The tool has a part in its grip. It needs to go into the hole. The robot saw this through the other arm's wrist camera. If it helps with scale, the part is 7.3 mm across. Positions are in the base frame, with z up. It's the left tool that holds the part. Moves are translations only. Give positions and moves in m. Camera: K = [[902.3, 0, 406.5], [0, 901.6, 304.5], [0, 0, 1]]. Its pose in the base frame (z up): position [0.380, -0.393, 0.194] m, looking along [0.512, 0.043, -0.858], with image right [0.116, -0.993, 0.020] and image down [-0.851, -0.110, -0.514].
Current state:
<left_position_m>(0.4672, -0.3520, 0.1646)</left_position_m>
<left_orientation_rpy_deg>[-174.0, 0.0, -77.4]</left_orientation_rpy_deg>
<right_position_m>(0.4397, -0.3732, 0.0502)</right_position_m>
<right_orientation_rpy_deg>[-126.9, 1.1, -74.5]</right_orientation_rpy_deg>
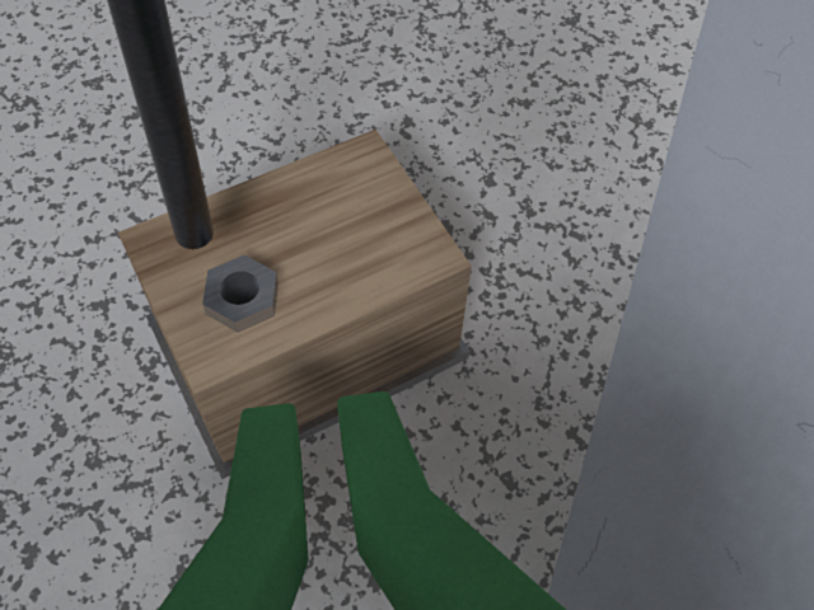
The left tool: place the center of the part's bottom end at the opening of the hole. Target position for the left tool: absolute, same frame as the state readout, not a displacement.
(0.4632, -0.3599, 0.1530)

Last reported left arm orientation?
[-174.0, 0.0, -77.4]

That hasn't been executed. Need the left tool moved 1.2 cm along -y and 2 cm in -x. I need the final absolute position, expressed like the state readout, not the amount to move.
(0.4472, -0.3640, 0.1646)
